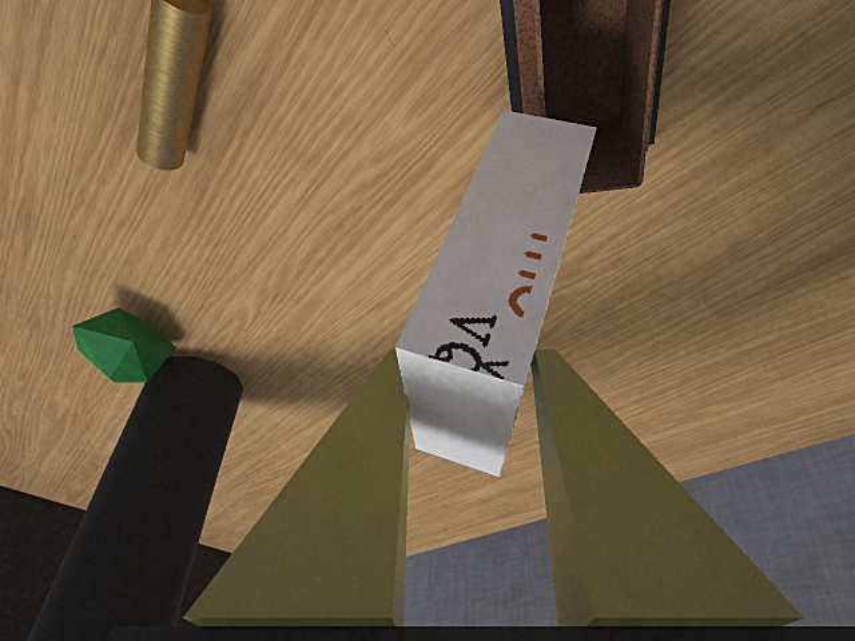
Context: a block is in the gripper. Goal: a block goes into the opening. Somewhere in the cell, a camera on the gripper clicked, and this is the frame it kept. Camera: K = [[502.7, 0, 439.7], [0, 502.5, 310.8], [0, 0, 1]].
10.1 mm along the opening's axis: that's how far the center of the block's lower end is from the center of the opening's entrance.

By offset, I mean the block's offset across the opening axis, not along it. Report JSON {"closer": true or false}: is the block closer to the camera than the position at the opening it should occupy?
{"closer": false}
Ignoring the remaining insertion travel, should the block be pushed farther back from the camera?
No.
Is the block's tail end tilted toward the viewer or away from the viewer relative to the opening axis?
Away
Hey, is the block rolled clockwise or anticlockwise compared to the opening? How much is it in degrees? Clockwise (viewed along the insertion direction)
Clockwise, 12 deg
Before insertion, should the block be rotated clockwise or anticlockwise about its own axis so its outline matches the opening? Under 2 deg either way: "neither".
Anticlockwise
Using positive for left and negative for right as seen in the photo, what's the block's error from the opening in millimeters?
+19 mm
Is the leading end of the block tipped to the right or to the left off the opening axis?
Right
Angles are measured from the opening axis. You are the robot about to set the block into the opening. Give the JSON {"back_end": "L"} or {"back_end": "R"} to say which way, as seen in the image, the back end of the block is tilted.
{"back_end": "L"}
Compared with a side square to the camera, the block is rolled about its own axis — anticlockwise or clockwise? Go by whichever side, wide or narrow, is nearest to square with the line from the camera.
Anticlockwise
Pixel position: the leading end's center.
(534, 199)
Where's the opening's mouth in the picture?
(594, 99)
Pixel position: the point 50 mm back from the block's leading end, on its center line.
(485, 342)
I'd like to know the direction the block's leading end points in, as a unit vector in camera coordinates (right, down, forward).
[0.33, -0.79, 0.52]
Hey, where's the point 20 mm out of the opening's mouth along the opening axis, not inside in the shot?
(603, 138)
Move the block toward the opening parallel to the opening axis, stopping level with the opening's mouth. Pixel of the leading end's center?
(533, 179)
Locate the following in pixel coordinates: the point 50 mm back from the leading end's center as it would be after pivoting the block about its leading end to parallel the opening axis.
(540, 333)
